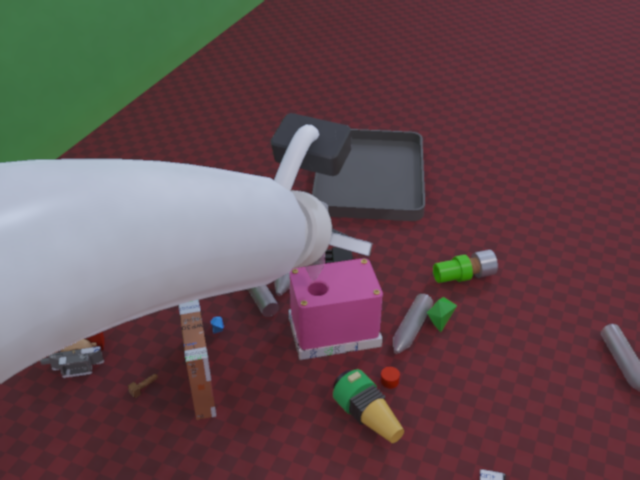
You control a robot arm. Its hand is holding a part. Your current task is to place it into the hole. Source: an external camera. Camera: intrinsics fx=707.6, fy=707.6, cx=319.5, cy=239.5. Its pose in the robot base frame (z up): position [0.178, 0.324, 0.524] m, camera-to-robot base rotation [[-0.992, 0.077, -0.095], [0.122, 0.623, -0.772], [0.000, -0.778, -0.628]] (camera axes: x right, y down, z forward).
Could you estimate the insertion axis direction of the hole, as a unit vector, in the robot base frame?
[0.00, 0.00, -1.00]
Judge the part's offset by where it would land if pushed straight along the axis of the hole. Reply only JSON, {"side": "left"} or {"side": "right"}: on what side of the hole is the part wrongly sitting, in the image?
{"side": "left"}
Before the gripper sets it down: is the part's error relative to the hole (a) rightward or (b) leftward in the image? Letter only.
b
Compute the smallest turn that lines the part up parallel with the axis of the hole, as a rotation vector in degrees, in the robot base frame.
[-4, 3, 0]
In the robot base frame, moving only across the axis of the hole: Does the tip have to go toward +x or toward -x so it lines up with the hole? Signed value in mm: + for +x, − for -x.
-3.9
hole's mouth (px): (317, 288)
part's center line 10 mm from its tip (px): (313, 270)
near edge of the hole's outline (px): (317, 295)
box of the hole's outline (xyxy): [307, 281, 327, 295]
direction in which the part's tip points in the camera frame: [-0.05, 0.82, 0.56]
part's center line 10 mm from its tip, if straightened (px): (313, 271)
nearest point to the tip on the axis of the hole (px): (317, 279)
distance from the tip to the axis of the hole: 4.0 mm
